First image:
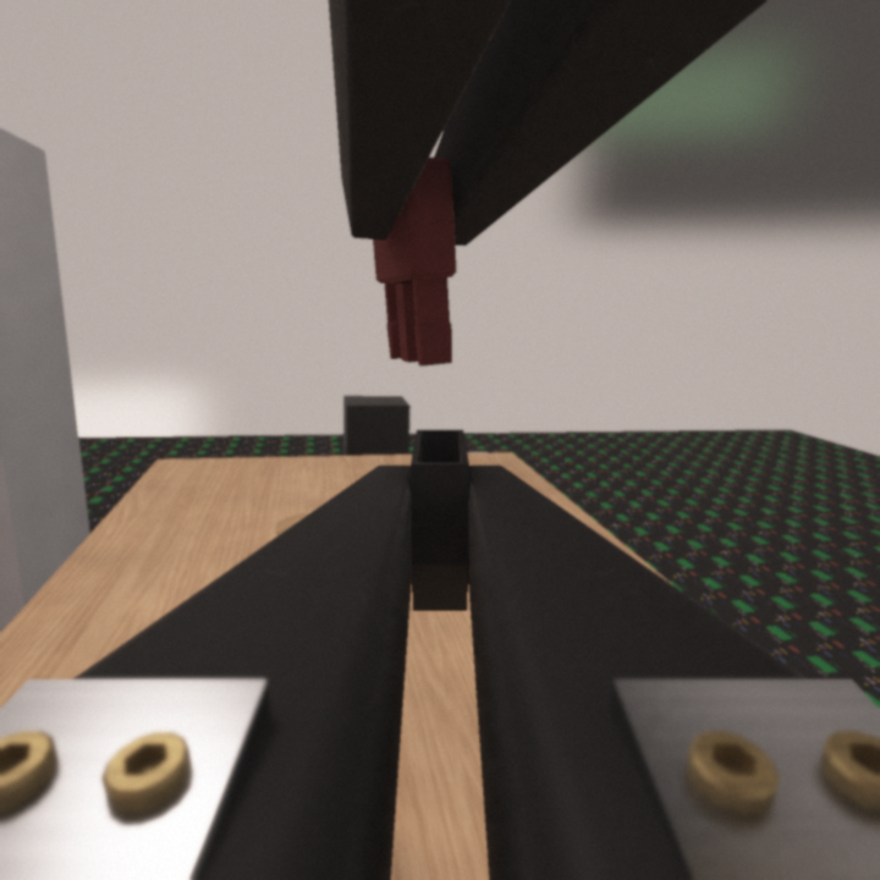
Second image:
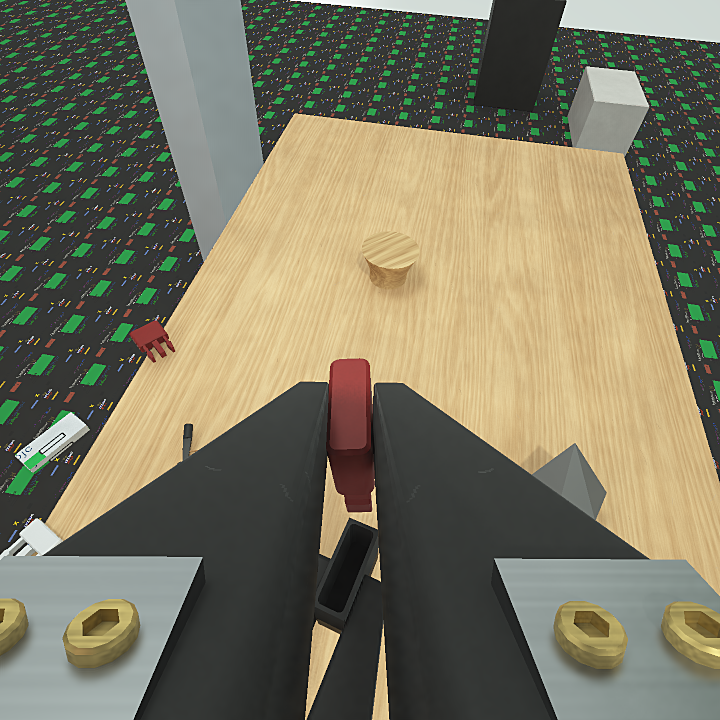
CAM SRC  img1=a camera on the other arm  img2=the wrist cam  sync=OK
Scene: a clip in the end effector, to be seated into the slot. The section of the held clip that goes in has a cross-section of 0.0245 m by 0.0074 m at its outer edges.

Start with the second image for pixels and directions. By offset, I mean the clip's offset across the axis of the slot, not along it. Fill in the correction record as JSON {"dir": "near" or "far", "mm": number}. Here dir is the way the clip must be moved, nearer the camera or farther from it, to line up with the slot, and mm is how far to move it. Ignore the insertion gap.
{"dir": "near", "mm": 21.5}
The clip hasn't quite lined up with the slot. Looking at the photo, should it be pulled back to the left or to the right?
It should be pulled back to the left.
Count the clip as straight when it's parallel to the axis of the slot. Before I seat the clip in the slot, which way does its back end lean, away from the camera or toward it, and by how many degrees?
Away from the camera, by 1.6 degrees.
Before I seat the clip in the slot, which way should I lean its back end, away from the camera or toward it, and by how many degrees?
Toward the camera, by 1.6 degrees.
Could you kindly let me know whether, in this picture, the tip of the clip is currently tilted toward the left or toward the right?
The tip is tilted toward the right.
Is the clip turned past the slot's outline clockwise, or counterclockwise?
counterclockwise
